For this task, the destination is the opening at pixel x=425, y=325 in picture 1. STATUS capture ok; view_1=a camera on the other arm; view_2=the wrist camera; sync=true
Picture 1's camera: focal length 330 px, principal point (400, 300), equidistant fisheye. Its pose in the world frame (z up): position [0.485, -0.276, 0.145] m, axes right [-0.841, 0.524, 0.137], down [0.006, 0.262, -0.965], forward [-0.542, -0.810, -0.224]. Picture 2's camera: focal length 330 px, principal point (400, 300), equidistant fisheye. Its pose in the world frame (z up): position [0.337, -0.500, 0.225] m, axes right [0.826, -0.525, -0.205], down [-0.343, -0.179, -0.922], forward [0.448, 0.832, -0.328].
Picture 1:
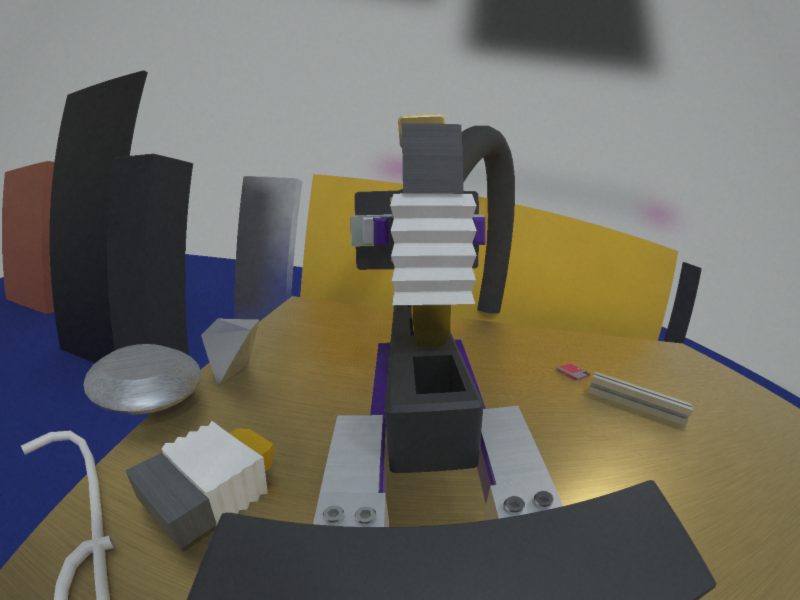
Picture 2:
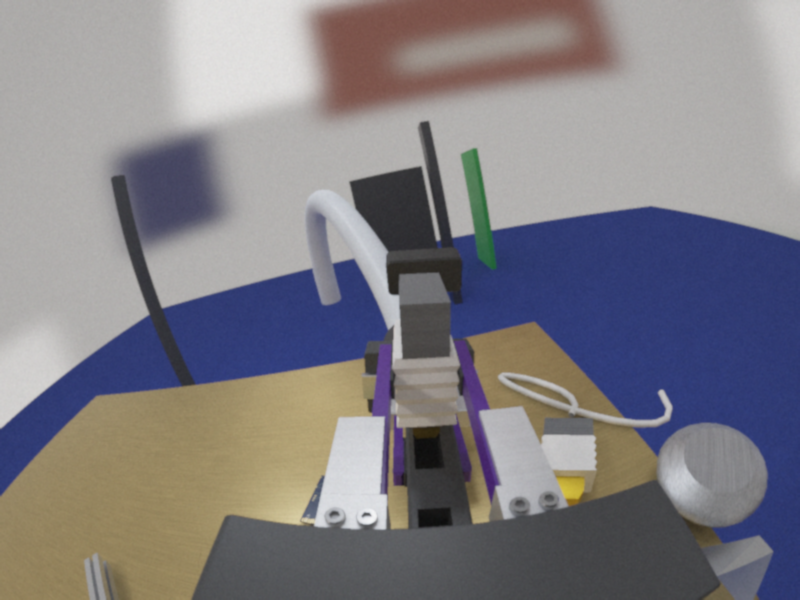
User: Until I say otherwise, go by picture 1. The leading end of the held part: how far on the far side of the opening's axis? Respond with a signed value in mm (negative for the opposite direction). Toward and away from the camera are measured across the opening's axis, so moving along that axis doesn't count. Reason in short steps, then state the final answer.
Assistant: Picture 1: tip at (429, 337), opening at (425, 325)
Picture 2: tip at (424, 425), opening at (427, 448)
Let g be the gap along the axis, d the offset away from picture 1's camera, and s the offset to the right in picture 1
s ≈ 1.6 mm
In picture 1 it looks -5.0 mm out along the axis: 0.96 g + 0.29 d = -5.0
In picture 2 it looks 13.1 mm out along the axis: 0.7 g - 0.72 d - 0.02 s = 13.1
Solving: g = 0.2 mm, d = -18.0 mm
Final answer: -18.0
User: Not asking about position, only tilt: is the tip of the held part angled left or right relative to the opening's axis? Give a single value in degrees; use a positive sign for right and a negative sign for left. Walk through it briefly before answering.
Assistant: Tip at (429, 337)
50 mm back along its center line: (428, 214)
If it were straight, that would be at (425, 214)
The difference has a component of 3.5 px right
At about 2.57 px/mm, that's 3.5 / 2.57 = 1.4 mm
Its tail end leans asin(1.4 / 50) = 2° that way, so its tip points left
Final answer: -2
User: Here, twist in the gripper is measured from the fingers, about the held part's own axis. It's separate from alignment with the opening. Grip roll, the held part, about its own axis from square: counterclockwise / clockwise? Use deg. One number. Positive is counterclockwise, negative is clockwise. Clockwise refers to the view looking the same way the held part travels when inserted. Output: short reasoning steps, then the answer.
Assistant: Across its tip, its midline runs from (416, 337) to (441, 337)
Square in the fingers, that would run from (416, 337) to (441, 337)
So it's rolled about 0°
Final answer: 0
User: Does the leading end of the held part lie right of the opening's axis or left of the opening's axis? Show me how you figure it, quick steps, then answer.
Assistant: Tip at (429, 337), opening at (425, 325)
Gap along the axis ≈ 0.3 mm
Pushed straight in, it lands at (429, 338)
Its miss has a component of 3.6 px right
Scale that way ≈ 2.27 px/mm
Offset = 3.6 / 2.27 = 1.6 mm
Final answer: right
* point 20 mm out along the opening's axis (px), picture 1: (424, 283)
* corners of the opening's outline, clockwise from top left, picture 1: (409, 318), (437, 316), (444, 334), (410, 335)
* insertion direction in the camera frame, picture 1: [0.04, 0.98, 0.21]
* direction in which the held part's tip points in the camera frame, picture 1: [0.02, 0.98, 0.21]
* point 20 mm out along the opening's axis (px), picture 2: (428, 419)
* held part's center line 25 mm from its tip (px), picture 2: (424, 389)
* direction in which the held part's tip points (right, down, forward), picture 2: [0.05, 0.94, 0.34]
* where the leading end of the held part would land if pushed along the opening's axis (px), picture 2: (424, 425)
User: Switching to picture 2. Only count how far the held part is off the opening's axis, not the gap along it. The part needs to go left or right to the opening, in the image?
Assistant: Right
